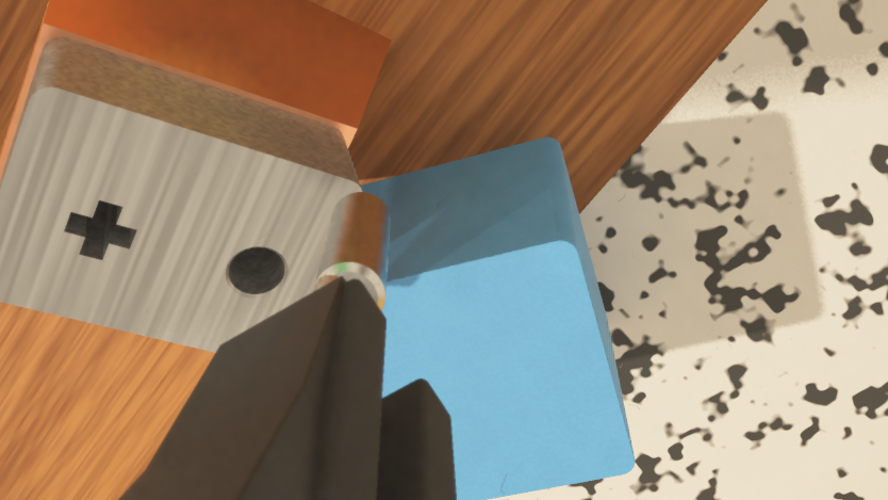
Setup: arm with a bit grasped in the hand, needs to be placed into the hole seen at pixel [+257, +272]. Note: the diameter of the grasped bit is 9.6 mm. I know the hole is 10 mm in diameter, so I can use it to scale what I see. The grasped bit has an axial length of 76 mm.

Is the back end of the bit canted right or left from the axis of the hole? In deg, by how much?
10 degrees left

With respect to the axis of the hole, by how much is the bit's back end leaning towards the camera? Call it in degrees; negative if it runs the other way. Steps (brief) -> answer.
If it were straight, the bit would be seen about 33° from end-on
It's seen about 18° from end-on
Its back end leans 33 - 18 = 15° towards the camera, so its leading end points away from the camera
=> 15

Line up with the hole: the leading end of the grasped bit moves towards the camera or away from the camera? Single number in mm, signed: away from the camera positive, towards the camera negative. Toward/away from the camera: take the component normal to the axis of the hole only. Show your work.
Leading end at (361, 218), hole at (257, 272)
Gap along the axis ≈ 9.9 mm
Pushed straight in, it lands at (351, 188)
Its miss has a component of 61.3 px towards the camera
Scale that way ≈ 4.84 px/mm
Offset = 61.3 / 4.84 = 12.7 mm
=> 12.7

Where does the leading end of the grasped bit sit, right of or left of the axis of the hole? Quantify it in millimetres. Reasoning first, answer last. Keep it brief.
Leading end at (361, 218), hole at (257, 272)
Gap along the axis ≈ 9.9 mm
Pushed straight in, it lands at (351, 188)
Its miss has a component of 111.0 px right
Scale that way ≈ 5.77 px/mm
Offset = 111.0 / 5.77 = 19.2 mm
=> 19.2 mm right
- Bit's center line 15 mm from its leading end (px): (356, 249)
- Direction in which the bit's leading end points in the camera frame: [0.04, -0.29, 0.96]
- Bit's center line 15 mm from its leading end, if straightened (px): (378, 270)
